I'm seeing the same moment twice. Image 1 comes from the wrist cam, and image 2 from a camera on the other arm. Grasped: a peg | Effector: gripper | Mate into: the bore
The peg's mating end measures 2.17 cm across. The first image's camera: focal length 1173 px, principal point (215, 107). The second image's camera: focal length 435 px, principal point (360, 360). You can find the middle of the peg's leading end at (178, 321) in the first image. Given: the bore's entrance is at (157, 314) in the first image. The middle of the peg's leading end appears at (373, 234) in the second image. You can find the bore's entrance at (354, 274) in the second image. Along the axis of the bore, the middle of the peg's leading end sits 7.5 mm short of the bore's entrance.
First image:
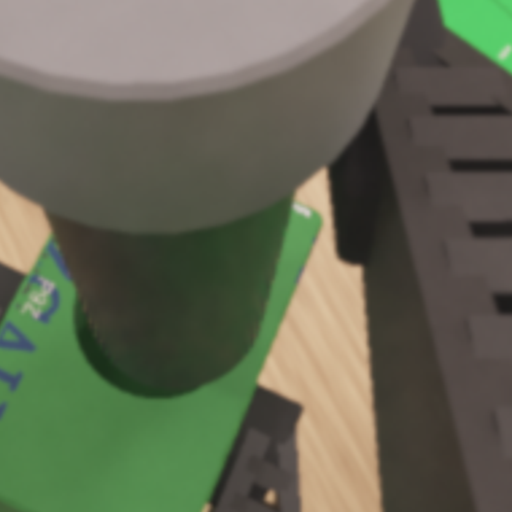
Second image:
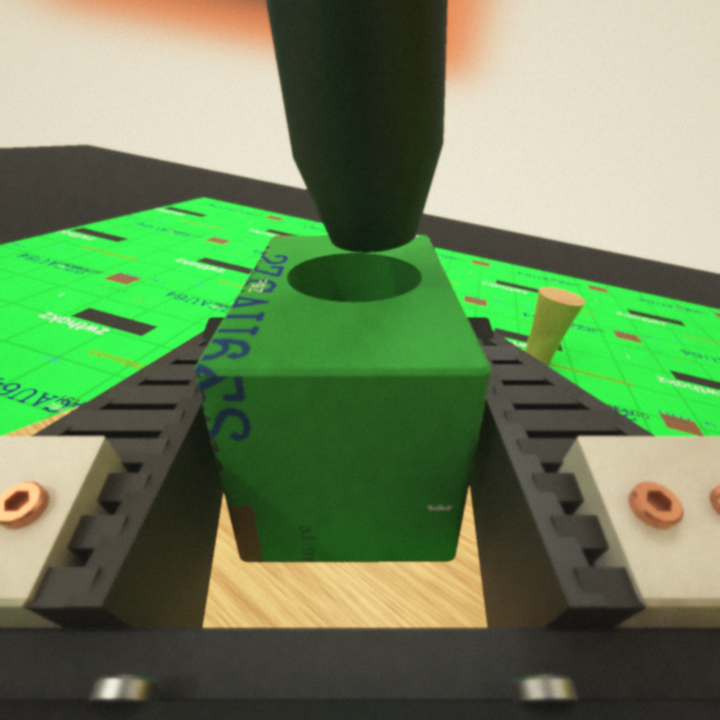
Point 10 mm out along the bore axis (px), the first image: (164, 294)
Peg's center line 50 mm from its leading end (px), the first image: (170, 212)
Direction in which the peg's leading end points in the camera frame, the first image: [-0.02, 0.37, 0.93]
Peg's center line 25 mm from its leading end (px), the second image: (359, 44)
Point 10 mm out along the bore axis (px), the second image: (354, 215)
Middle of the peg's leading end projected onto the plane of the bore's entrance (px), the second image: (372, 278)
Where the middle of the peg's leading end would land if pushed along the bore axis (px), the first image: (172, 335)
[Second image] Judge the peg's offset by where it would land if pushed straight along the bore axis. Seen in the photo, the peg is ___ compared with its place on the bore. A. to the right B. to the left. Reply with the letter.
A
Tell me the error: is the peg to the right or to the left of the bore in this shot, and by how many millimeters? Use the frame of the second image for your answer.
To the right, 3.2 millimeters
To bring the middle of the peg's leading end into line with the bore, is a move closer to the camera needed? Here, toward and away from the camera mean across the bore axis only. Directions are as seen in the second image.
No
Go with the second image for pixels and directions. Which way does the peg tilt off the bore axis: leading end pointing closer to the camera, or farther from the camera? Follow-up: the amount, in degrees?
Farther, 6.1°
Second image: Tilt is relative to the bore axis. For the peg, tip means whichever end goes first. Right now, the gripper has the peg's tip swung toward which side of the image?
Right
